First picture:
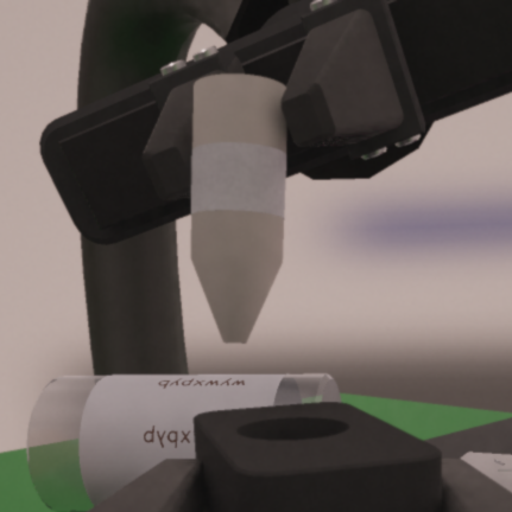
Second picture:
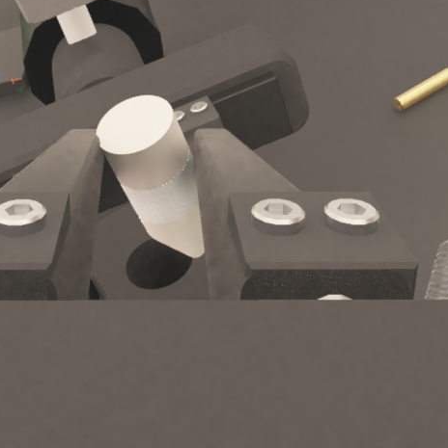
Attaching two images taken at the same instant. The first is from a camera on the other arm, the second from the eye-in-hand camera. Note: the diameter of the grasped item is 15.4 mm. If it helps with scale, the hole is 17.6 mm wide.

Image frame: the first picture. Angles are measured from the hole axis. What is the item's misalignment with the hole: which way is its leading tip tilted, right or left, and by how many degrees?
Left, 4 degrees
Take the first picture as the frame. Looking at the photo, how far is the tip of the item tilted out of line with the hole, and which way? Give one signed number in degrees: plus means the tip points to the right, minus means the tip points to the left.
-4°
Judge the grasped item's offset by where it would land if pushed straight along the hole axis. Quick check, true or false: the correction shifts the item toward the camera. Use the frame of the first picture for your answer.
True
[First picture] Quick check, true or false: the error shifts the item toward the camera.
False
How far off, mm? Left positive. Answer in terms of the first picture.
8.7 mm
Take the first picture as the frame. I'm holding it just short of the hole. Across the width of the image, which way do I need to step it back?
To the right.
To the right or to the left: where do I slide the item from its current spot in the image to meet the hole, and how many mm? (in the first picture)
To the right, 8.7 mm
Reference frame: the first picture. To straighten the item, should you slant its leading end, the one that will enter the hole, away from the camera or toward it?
away
